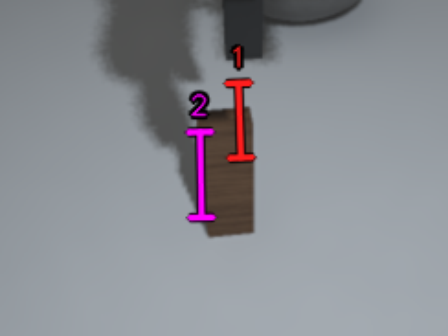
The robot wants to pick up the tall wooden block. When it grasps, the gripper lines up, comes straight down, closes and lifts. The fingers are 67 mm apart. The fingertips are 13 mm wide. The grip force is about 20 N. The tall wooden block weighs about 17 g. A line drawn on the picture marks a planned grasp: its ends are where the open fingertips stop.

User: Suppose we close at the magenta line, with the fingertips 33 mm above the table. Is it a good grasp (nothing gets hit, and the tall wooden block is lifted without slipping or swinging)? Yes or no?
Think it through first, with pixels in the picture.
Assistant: Open fingertips: (200, 132) and (201, 217)
Way in: clear.
The fingers overlap it by 43 mm from their tips.
Width at the pads: 17 mm
Once gripped, the pads press on it head-on.
Weight: about 17 g
Center of mass: (227, 176), 12 mm horizontally from the middle of where it's gripped
The pads can hold that.
Answer: Yes
